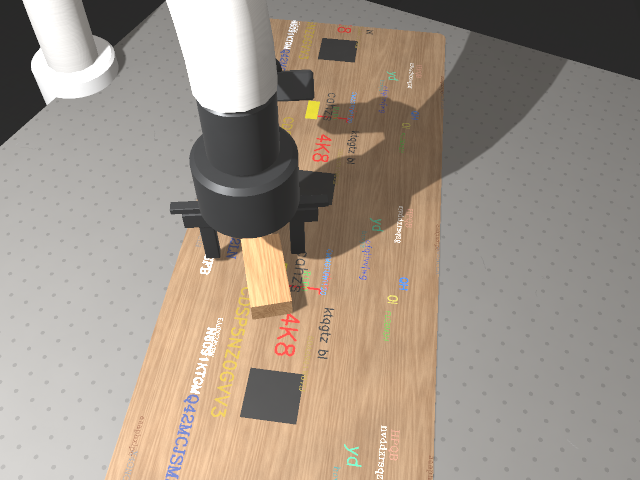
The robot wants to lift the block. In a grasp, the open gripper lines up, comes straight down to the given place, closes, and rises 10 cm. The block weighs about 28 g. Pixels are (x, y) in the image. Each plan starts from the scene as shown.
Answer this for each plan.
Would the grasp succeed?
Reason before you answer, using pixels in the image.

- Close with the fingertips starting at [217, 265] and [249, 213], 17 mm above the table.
Way in: clear.
Between the pads: nothing. They close 2 mm to the side of it.
Answer: No.

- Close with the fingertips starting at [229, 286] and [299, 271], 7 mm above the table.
Way in: clear.
The fingers overlap it by 12 mm from their tips.
Width at the pads: 33 mm
Once gripped, the pads press on it head-on.
Weight: about 28 g
Center of mass: [266, 275], 2 mm horizontally from the middle of where it's gripped
The pads can hold that.
Answer: Yes.
